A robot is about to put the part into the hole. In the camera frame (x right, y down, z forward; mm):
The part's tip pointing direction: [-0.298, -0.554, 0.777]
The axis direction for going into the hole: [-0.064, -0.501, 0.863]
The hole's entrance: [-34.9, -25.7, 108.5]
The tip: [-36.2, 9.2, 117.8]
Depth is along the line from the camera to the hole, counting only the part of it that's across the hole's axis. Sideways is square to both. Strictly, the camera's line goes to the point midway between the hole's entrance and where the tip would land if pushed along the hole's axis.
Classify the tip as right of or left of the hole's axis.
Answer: Right
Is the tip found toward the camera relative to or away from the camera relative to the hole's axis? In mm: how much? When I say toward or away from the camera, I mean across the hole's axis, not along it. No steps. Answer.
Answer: 31.1 mm away
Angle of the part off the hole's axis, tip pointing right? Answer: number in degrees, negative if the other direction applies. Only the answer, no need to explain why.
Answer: -14
